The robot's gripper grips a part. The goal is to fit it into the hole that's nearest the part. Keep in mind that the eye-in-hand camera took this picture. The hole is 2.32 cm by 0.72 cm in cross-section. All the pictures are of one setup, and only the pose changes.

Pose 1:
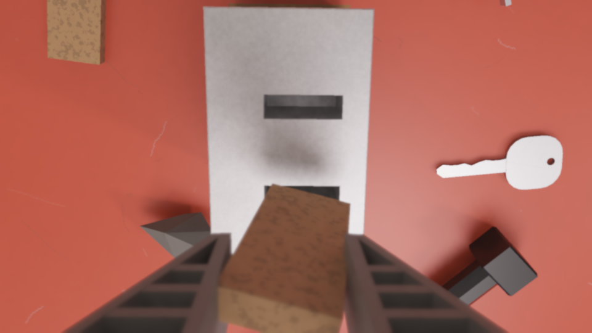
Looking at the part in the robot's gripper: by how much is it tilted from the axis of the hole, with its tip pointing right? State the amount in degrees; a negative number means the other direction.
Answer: 7
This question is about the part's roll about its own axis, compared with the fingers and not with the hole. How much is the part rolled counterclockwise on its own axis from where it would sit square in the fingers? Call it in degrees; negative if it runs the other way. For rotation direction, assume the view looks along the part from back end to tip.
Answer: -12
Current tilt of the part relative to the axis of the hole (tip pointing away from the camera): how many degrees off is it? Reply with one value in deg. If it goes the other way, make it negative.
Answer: 1
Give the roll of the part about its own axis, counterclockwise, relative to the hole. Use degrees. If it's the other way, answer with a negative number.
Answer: -12
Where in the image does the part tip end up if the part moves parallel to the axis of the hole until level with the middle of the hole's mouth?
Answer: [307, 191]
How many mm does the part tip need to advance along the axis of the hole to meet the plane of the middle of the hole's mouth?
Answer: 11.7 mm

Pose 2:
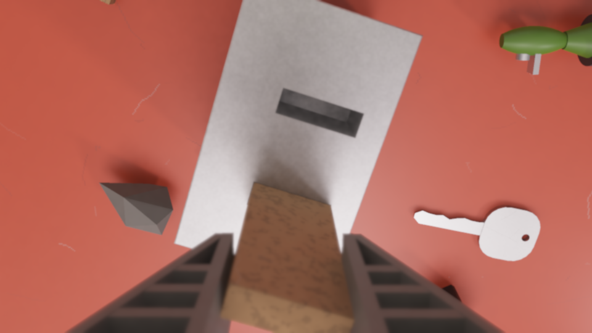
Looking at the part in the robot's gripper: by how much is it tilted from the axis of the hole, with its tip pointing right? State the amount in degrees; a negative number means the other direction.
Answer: 0
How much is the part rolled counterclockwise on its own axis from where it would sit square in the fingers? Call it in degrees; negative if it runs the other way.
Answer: -17
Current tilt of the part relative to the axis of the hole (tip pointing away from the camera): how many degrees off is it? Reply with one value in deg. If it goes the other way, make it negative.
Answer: 0
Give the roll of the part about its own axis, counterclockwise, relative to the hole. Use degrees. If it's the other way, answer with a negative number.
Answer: 0
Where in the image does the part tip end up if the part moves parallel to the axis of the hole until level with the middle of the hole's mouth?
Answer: [289, 204]
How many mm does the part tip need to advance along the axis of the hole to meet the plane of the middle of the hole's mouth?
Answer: 0.2 mm

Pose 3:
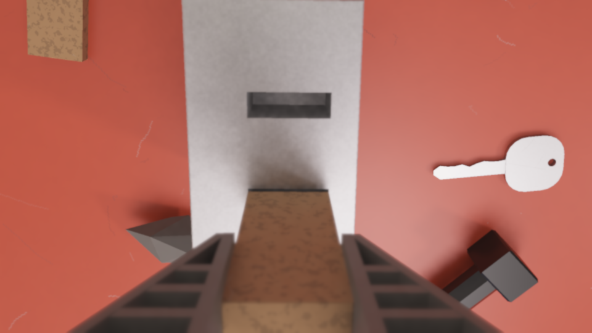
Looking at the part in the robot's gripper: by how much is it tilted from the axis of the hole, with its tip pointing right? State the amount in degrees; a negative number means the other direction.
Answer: 0
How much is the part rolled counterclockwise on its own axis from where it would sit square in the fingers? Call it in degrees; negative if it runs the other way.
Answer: 0
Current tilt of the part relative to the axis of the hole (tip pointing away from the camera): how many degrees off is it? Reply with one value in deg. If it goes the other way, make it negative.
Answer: 0
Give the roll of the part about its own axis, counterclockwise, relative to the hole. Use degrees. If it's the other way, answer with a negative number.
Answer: 0
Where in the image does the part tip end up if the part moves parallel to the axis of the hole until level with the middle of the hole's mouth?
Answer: [288, 200]
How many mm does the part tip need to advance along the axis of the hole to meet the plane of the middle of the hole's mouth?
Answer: 2.0 mm
